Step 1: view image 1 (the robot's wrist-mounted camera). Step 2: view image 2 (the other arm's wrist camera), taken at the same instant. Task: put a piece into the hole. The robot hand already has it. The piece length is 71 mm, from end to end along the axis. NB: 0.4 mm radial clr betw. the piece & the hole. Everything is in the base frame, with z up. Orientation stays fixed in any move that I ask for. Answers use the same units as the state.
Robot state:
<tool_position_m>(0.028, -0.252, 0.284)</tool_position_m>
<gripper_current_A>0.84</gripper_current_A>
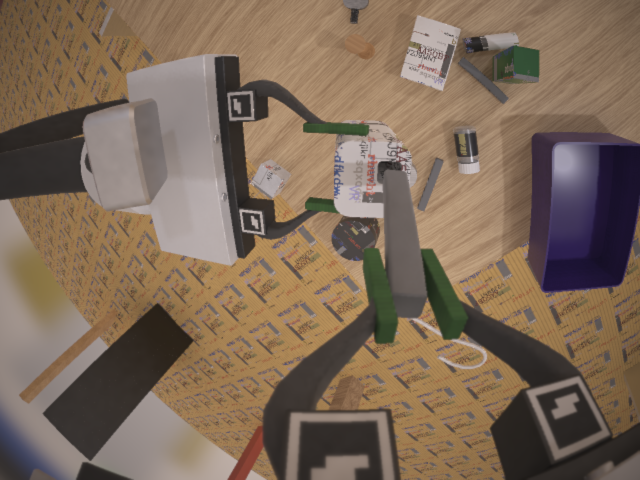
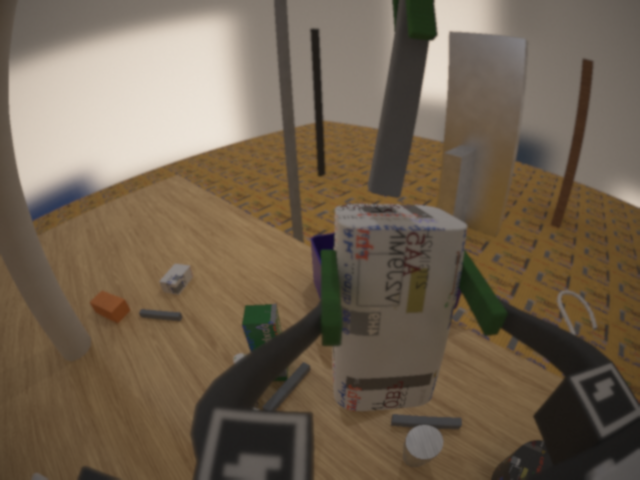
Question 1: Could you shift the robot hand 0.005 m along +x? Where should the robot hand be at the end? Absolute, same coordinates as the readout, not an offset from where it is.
(0.033, -0.252, 0.284)
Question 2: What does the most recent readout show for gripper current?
0.84 A
